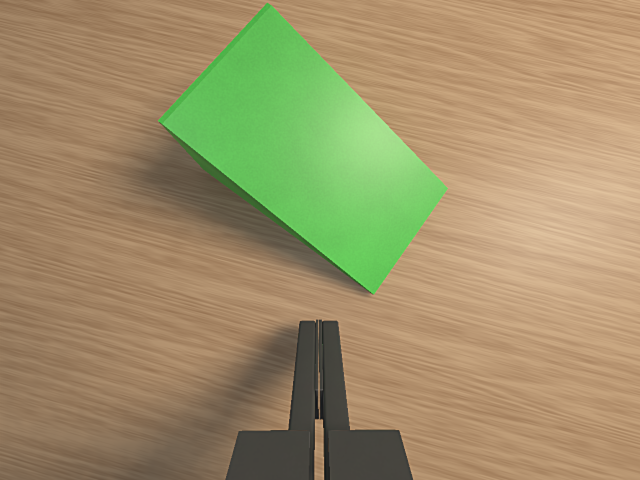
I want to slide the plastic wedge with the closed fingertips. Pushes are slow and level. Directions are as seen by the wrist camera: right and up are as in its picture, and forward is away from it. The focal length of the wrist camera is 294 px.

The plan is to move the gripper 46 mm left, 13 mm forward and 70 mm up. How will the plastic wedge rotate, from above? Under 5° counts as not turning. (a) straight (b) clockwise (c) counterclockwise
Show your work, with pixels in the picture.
The push goes from (318, 331) to (216, 165).
In the picture, it goes mostly up.
The center of mass is at (298, 149). Projected to the push's height, it's at (299, 157).
The push's line passes left of the center of mass.
Pushing up, left of the center of mass, turns it clockwise.
Answer: b
